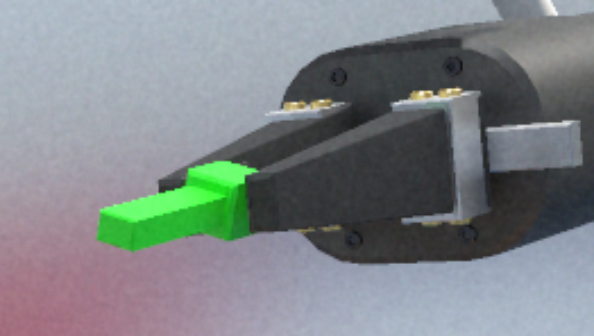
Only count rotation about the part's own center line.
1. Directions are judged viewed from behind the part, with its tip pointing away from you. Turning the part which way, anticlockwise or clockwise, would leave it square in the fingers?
Clockwise
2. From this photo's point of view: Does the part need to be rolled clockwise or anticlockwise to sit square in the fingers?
Anticlockwise
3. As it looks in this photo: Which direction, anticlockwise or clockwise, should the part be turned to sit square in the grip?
Anticlockwise
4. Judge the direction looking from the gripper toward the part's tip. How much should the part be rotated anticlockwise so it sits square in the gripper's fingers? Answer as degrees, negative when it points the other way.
-17.8
